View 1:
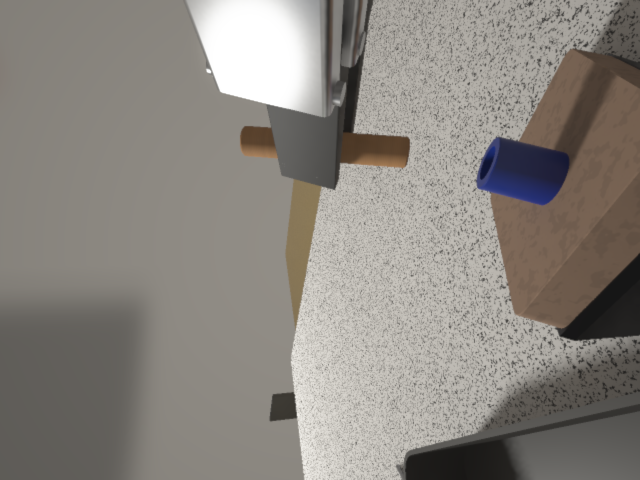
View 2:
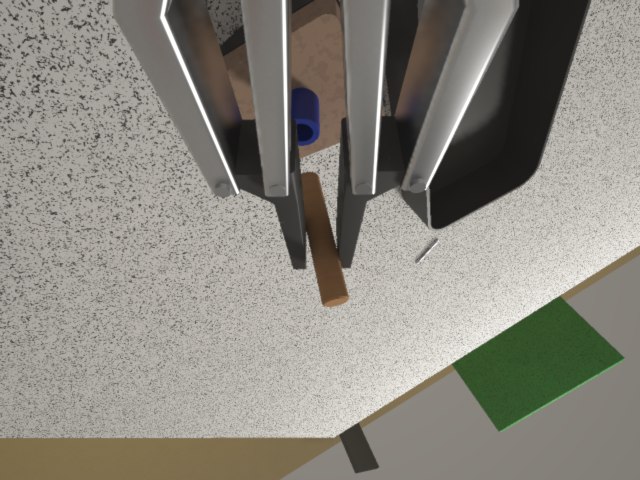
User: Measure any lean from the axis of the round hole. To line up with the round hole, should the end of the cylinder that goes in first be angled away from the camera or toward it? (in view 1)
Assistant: toward
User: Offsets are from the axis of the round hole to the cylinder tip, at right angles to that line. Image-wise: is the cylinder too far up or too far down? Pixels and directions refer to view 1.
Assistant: Too far down
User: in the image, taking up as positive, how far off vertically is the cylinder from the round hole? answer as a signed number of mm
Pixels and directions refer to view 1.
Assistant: -3.1 mm
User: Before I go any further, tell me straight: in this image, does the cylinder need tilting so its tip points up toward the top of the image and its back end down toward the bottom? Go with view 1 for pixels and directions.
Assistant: No
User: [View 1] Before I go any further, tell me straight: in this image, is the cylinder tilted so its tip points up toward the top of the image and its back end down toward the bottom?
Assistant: Yes
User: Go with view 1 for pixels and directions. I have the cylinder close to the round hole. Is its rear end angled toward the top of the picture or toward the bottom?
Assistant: Bottom
